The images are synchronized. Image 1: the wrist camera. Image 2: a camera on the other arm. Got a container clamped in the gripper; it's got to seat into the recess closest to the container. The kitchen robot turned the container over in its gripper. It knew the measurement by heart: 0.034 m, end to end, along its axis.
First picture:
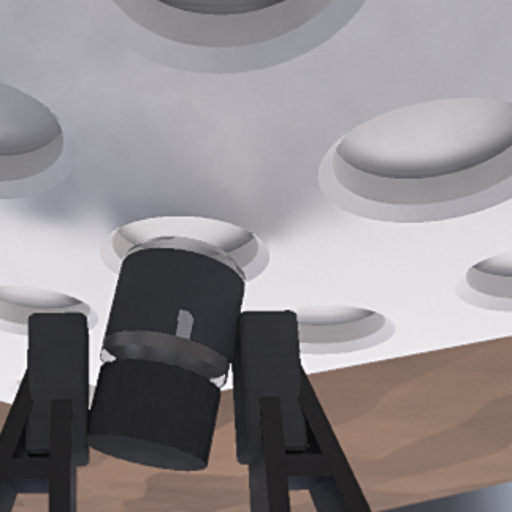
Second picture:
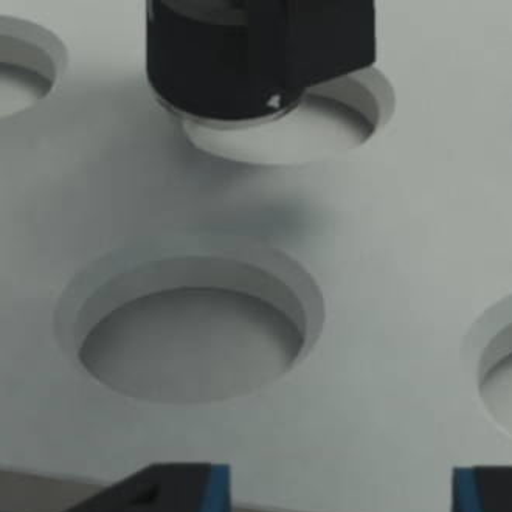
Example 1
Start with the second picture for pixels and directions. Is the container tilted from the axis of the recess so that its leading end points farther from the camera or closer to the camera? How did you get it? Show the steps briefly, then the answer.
Leading end at (227, 88)
10 mm back along its center line: (230, 23)
If it were straight, that would be at (224, 18)
The difference has a component of 5.0 px closer to the camera
At about 3.97 px/mm, that's 5.0 / 3.97 = 1.3 mm
Its tail end leans asin(1.3 / 10) = 7° that way, so its leading end points farther from the camera
Answer: Farther
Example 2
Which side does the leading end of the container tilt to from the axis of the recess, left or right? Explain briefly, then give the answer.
Leading end at (227, 88)
10 mm back along its center line: (230, 23)
If it were straight, that would be at (224, 18)
The difference has a component of 5.7 px right
At about 8.08 px/mm, that's 5.7 / 8.08 = 0.7 mm
Its tail end leans asin(0.7 / 10) = 4° that way, so its leading end points left
Answer: Left
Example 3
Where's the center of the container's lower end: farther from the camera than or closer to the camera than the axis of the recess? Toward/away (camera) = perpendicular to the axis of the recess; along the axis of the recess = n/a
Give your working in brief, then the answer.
The second picture: leading end at (227, 88), recess at (280, 100)
The first picture: leading end at (186, 261), recess at (184, 258)
Let g be the gap along the axis, d the offset away from the second picture's camera, and s the offset to the right in the second picture
s ≈ -6.8 mm
In the second picture it looks 1.7 mm out along the axis: 0.85 g + 0.52 d + 0.01 s = 1.7
In the first picture it looks 0.4 mm across the axis (right is positive): 0.84 d - 0.54 s = 0.4
Solving: g = 4.5 mm, d = -3.9 mm
Answer: Closer
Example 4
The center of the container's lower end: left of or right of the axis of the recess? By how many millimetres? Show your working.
Leading end at (227, 88), recess at (280, 100)
Gap along the axis ≈ 4.4 mm
Pushed straight in, it lands at (228, 117)
Its miss has a component of 51.8 px left
Scale that way ≈ 7.64 px/mm
Offset = 51.8 / 7.64 = 6.8 mm
Answer: 6.8 mm left
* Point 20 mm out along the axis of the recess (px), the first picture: (178, 363)
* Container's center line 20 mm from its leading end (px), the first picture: (162, 372)
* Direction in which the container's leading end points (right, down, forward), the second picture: [-0.03, 0.66, 0.75]
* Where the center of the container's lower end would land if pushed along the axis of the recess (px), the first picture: (187, 238)
